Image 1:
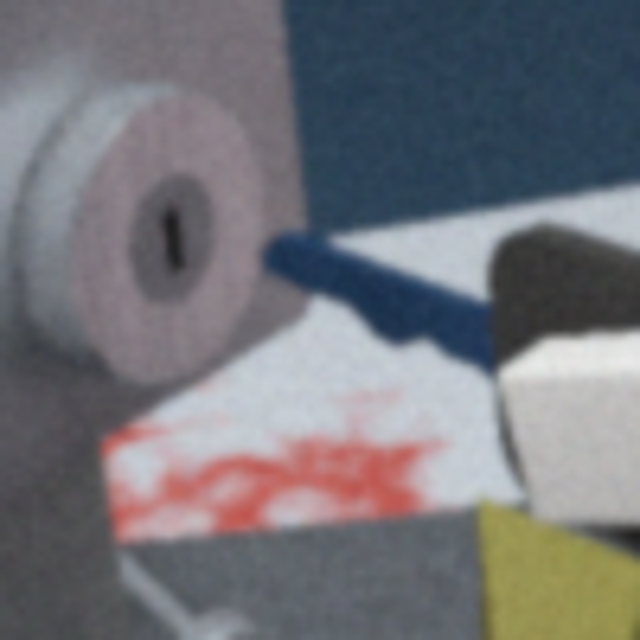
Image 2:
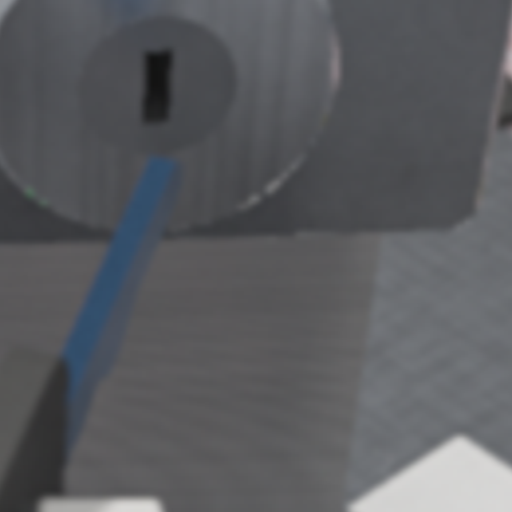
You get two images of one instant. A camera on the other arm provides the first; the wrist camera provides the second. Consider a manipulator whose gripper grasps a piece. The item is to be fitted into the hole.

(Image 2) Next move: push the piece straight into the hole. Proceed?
No. Tilt the piece's tail end 18° right and 5° away from the camera, pivoting on its tip. Then slide it straight in.
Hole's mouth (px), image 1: (173, 239)
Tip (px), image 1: (270, 257)
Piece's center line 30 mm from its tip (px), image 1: (484, 342)
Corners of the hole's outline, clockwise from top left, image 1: (161, 210), (176, 203), (184, 267), (169, 276)
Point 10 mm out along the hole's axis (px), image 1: (259, 255)
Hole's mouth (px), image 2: (157, 87)
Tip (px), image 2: (170, 172)
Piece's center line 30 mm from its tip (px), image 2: (55, 434)
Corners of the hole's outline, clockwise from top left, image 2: (144, 50), (173, 49), (169, 122), (141, 123)
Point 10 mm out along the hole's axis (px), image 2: (168, 162)
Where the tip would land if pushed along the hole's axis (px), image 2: (157, 87)
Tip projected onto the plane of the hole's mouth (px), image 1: (173, 239)
